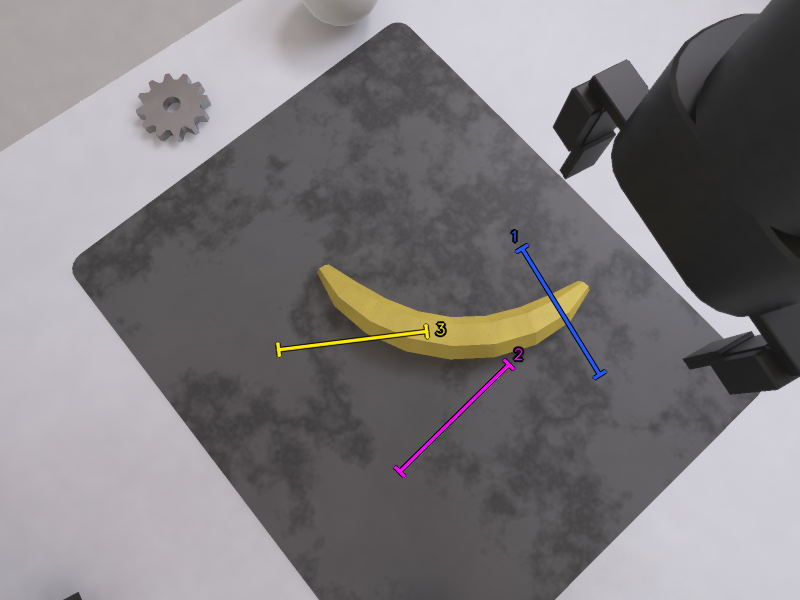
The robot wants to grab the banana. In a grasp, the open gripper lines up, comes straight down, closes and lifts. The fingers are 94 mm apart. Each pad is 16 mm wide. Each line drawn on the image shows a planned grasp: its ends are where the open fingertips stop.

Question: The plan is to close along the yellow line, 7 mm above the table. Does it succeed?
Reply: No.

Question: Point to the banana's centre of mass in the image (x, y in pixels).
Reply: [451, 322]
